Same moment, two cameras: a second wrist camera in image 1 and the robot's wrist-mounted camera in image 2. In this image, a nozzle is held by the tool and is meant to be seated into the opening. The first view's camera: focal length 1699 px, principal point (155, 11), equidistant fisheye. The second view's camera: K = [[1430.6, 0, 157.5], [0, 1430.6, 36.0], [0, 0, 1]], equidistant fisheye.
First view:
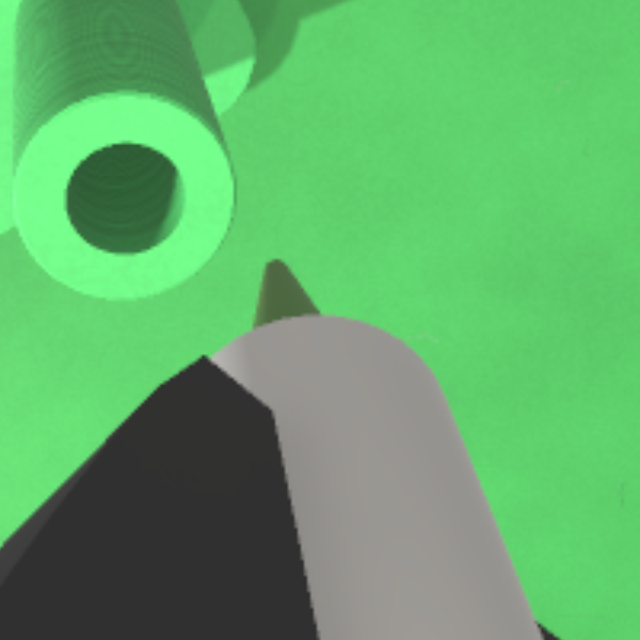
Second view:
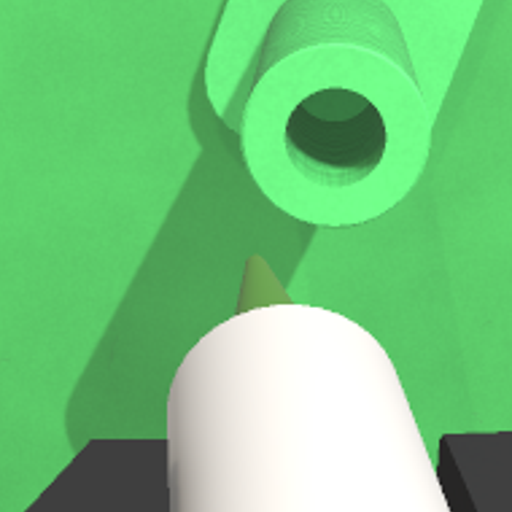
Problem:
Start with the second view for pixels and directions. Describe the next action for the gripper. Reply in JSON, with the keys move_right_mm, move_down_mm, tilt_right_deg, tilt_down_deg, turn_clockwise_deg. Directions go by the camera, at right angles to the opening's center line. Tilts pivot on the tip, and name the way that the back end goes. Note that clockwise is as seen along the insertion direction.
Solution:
{"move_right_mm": 8.6, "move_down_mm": -9.5, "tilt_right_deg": -7, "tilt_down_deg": -1, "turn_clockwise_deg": 0}
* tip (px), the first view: (276, 271)
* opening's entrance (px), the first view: (125, 199)
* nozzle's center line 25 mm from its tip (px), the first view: (297, 373)
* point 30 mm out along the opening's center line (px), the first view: (146, 323)
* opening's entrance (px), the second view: (335, 137)
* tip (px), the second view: (255, 265)
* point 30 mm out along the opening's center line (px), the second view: (336, 203)
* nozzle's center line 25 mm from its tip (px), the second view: (272, 352)
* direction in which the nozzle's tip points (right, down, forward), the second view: [0.00, -0.18, 0.98]
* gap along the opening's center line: 22.6 mm
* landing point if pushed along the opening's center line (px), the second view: (265, 209)
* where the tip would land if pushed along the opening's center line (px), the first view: (245, 184)
